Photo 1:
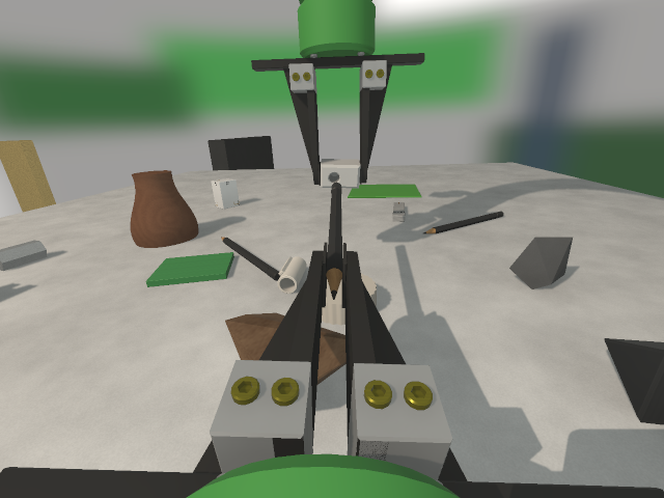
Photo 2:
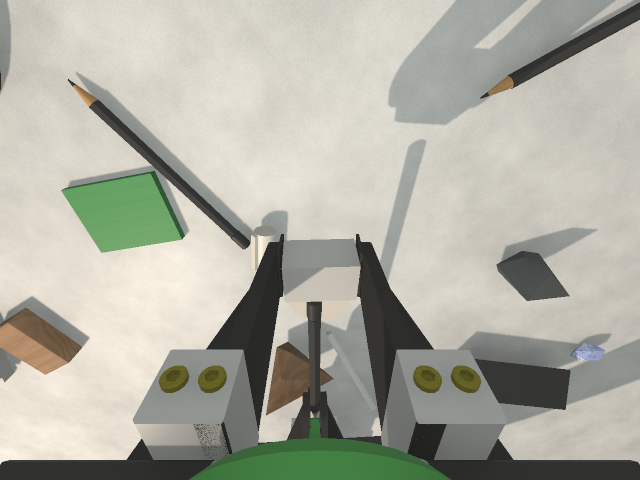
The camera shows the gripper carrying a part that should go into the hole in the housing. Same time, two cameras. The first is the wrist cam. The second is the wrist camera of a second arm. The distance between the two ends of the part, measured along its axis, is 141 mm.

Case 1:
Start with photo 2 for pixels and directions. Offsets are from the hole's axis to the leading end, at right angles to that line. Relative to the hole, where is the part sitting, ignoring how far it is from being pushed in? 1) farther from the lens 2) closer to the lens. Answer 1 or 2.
1
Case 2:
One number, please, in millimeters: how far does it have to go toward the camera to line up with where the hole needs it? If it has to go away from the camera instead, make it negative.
+3.7 mm
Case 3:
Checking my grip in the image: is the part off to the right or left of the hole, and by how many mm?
Right, 2.0 mm
